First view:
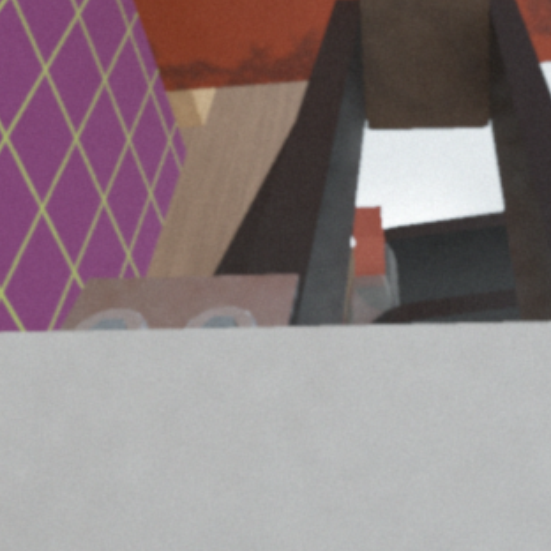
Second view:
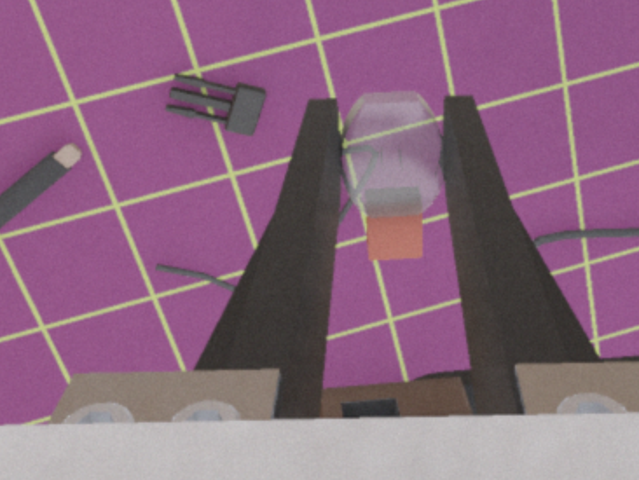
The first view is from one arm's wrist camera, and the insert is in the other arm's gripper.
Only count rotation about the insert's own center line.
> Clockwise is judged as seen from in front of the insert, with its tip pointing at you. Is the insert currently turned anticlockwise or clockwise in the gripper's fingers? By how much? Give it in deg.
clockwise, 4°

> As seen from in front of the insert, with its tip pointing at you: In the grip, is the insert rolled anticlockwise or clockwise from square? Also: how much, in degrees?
clockwise, 4°

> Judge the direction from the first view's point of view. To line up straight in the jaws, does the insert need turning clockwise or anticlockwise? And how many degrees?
anticlockwise, 4°
